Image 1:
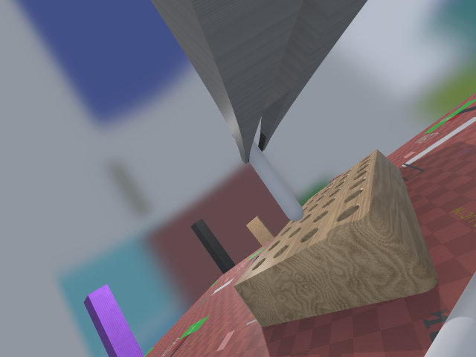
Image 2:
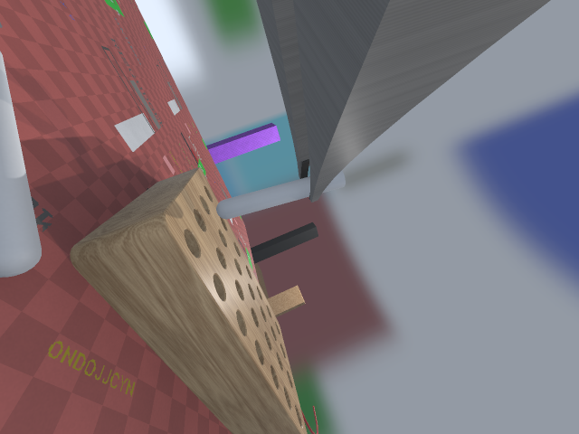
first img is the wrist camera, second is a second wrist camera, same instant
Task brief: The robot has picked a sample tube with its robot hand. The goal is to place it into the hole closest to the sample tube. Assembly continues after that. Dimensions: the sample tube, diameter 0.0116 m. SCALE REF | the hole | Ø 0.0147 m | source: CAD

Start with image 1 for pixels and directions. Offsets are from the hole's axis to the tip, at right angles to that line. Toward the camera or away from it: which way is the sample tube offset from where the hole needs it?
Toward
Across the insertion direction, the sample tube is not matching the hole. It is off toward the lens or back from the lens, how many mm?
Toward the lens, 3.3 mm.
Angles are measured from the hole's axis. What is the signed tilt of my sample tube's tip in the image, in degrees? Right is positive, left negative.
-6°
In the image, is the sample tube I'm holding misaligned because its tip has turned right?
No
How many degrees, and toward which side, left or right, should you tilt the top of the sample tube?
6 degrees, left
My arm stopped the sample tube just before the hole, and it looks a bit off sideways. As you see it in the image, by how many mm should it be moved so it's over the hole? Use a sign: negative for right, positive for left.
+1.9 mm
